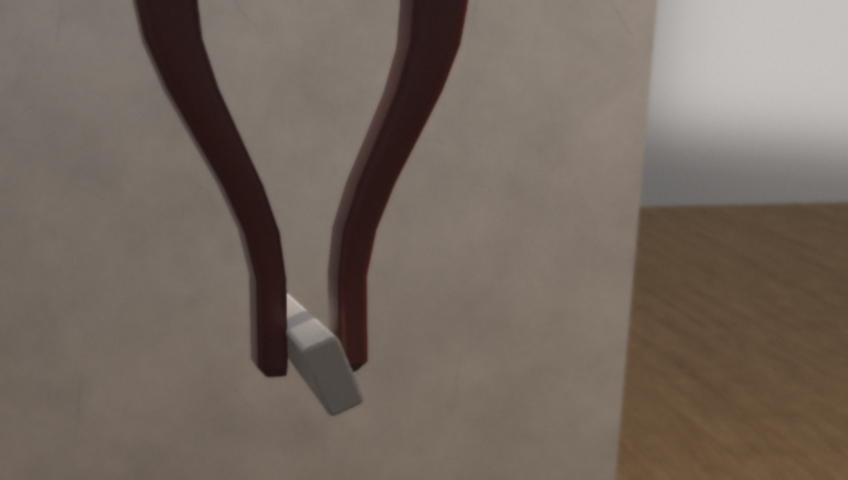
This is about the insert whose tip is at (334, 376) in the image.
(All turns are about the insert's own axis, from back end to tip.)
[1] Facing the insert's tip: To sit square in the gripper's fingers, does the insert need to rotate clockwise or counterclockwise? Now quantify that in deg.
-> 21° clockwise

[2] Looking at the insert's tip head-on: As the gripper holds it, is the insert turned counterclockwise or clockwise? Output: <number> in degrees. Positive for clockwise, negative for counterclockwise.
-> -21

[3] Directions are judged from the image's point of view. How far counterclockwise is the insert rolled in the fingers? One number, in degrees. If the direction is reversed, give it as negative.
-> 21

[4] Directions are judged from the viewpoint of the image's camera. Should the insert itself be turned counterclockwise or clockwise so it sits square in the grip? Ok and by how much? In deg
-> 21° clockwise
